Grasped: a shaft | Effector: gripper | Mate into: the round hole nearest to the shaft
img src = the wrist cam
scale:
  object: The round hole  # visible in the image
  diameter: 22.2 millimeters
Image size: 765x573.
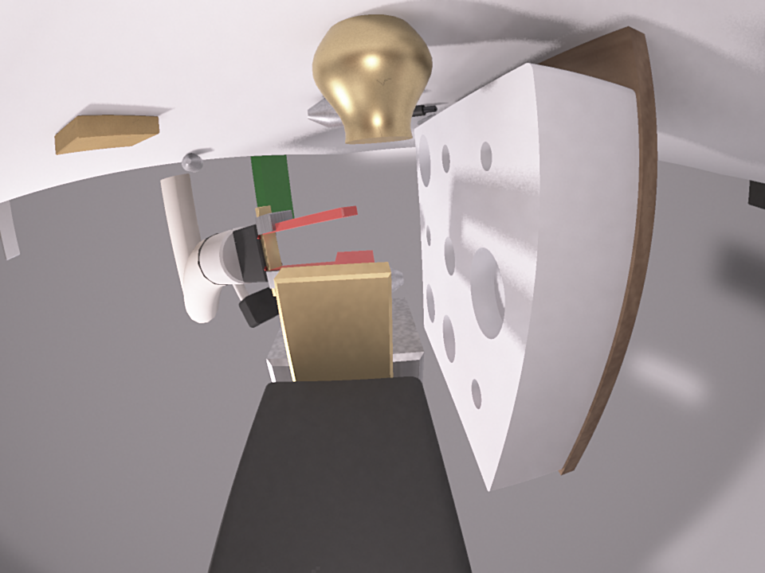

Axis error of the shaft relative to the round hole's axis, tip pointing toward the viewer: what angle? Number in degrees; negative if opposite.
0
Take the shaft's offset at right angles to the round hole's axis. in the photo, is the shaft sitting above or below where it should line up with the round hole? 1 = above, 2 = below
2
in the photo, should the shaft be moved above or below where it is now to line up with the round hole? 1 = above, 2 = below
1
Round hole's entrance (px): (449, 256)
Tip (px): (402, 277)
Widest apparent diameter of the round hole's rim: 39 px
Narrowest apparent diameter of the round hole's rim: 10 px
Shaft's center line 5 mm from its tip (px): (393, 279)
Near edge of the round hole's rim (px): (454, 255)
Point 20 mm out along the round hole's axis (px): (414, 259)
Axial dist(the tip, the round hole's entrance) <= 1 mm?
No
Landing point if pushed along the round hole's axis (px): (451, 273)
